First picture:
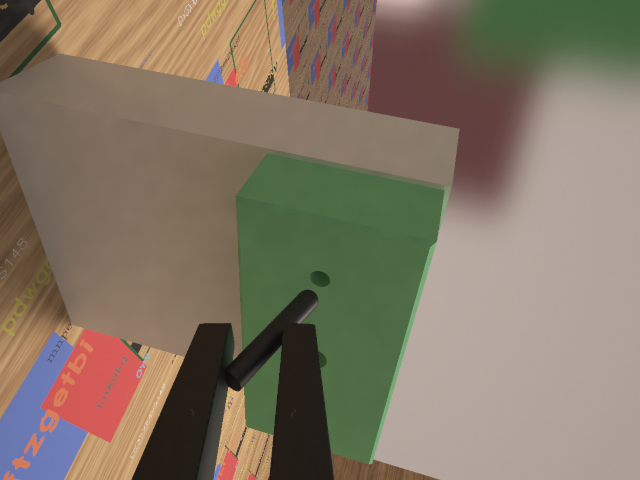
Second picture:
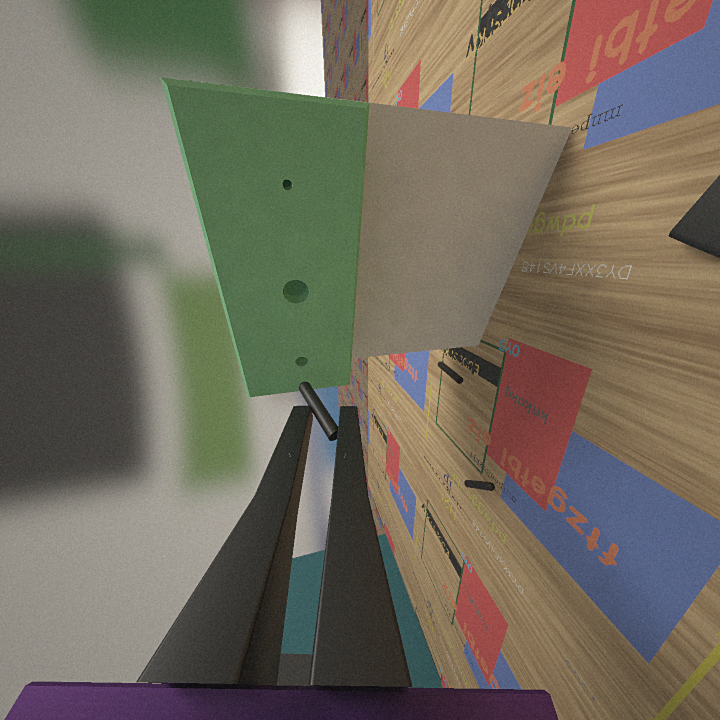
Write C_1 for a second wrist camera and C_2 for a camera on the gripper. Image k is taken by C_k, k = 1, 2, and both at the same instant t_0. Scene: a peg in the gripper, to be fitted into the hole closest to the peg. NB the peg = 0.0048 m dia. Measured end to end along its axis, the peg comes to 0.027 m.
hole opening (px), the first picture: (320, 279)
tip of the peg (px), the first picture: (313, 294)
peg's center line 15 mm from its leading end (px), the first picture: (271, 338)
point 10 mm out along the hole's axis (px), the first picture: (308, 308)
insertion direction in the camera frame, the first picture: [0.27, -0.60, 0.75]
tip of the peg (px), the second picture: (302, 383)
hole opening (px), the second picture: (301, 361)
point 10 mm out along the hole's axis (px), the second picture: (304, 378)
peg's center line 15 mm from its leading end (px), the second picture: (319, 410)
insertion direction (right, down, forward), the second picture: [-0.25, -0.63, 0.74]
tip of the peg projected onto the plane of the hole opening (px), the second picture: (300, 368)
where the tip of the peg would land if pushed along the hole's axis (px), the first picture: (324, 268)
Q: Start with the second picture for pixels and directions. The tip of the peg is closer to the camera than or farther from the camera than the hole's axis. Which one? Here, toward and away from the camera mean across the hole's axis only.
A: farther
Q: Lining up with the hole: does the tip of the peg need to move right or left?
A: right
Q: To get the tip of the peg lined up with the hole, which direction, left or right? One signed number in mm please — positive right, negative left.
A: 1
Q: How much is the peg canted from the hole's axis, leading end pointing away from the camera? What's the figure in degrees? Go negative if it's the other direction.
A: -1
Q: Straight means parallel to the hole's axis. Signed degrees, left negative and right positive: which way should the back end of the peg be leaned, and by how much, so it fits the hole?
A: -17°
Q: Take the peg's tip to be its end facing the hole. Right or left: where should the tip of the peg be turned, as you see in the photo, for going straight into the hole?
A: right
